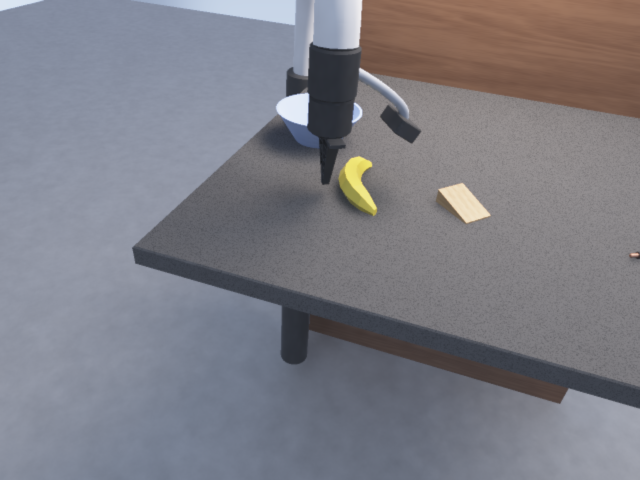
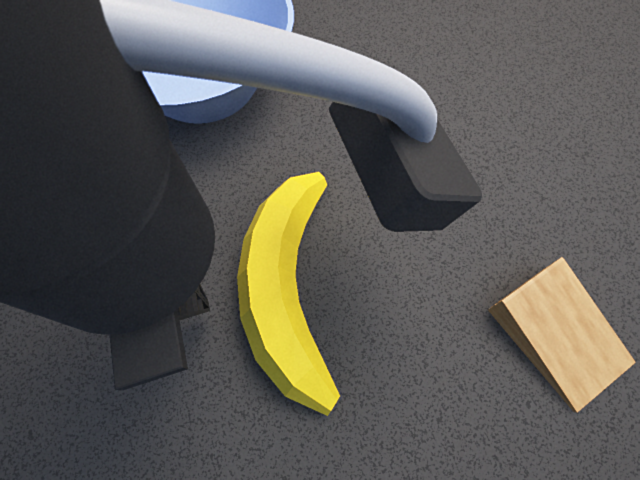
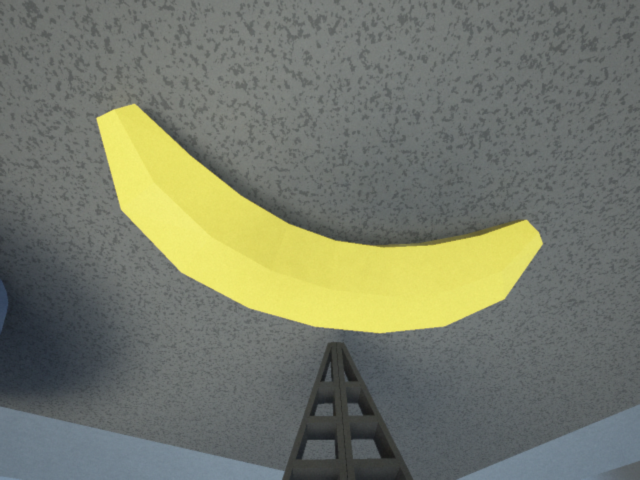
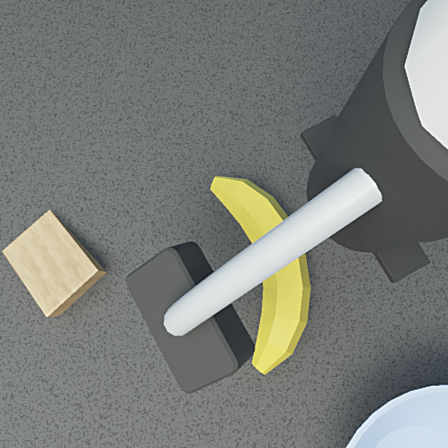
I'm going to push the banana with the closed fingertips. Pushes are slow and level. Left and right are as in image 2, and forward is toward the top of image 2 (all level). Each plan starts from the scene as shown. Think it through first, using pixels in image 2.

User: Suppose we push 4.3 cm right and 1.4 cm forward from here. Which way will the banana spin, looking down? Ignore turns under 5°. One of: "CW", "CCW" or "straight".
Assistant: Center of mass: (280, 275)
Path: (200, 308) to (277, 284)
Looking along the push, its line passes 0.5 cm right of the center of mass.
Pushing on the right turns it counterclockwise.
Answer: CCW

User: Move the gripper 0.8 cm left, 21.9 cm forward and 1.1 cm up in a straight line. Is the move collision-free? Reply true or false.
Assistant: Path of the gripper's tip: (200, 308) to (221, 24)
Height above the table: 1.5 cm to 2.7 cm
After 10.0 cm, a finger hits the bowl at (201, 100).
Answer: false
